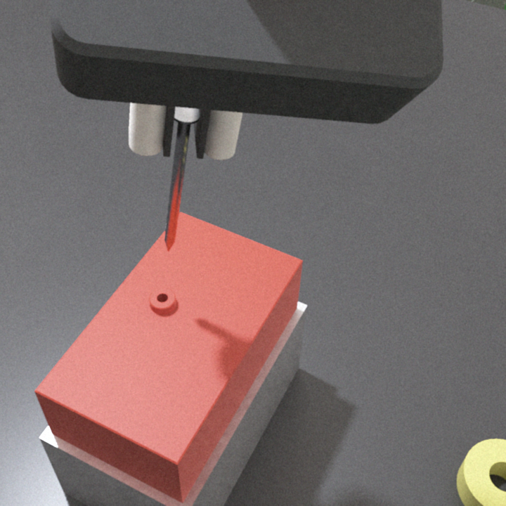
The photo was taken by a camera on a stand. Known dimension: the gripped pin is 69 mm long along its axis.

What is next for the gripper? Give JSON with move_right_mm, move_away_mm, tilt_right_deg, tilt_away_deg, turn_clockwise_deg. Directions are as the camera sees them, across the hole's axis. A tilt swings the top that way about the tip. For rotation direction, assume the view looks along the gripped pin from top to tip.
{"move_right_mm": -4.6, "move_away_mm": -1.1, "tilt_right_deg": -8, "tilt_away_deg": 0, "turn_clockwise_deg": 0}

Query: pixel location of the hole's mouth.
(162, 297)

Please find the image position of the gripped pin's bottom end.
(168, 250)

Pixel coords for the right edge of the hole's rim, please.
(168, 297)

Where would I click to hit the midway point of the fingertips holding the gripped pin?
(182, 141)

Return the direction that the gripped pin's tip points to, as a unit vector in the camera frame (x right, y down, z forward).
[-0.17, 0.66, 0.73]

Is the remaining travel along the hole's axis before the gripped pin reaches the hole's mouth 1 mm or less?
no

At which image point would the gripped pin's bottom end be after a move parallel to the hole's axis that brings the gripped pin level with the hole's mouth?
(172, 294)
